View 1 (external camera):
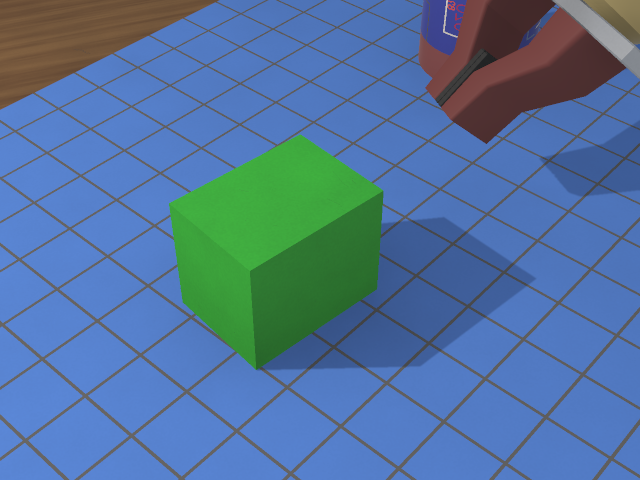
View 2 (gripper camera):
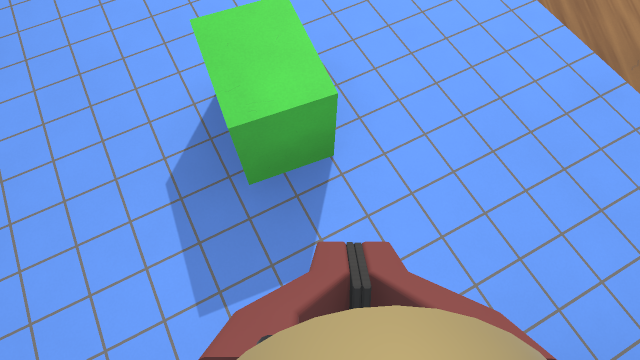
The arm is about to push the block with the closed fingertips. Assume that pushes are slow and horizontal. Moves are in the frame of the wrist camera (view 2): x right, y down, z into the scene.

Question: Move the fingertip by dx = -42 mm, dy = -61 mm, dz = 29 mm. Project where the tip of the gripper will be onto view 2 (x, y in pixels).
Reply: (232, 94)

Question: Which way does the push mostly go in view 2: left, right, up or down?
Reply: up

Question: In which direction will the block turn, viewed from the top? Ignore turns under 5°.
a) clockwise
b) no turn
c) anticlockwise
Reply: a

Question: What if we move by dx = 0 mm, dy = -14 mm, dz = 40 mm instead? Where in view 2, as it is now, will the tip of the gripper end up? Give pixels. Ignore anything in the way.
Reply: (344, 216)

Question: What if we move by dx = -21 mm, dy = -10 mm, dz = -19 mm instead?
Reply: (277, 251)

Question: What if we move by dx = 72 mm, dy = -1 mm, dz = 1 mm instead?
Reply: (590, 273)

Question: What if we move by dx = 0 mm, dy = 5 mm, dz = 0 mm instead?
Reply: (352, 292)
